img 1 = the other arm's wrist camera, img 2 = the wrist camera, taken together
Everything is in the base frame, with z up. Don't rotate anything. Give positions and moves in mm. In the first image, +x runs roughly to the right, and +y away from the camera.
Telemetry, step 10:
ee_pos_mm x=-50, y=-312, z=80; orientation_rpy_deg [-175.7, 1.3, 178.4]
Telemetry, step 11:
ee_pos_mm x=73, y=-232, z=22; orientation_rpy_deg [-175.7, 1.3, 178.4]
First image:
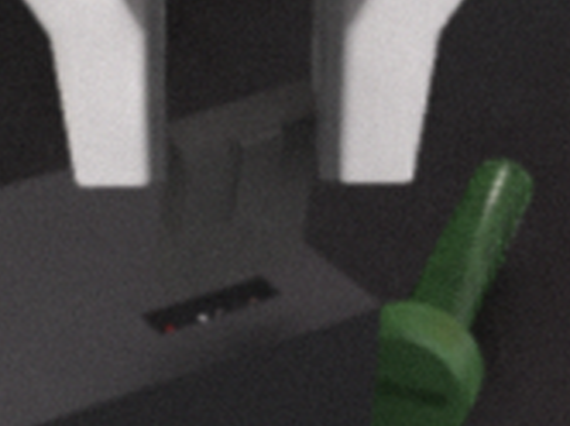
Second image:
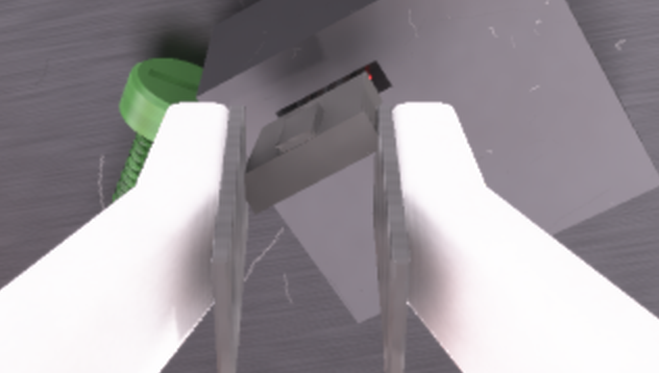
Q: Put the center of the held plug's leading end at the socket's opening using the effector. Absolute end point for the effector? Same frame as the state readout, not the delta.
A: x=71, y=-231, z=16

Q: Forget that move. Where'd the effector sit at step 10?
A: x=-50, y=-312, z=80

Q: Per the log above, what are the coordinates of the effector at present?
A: x=73, y=-232, z=22

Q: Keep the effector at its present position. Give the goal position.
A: x=73, y=-232, z=22
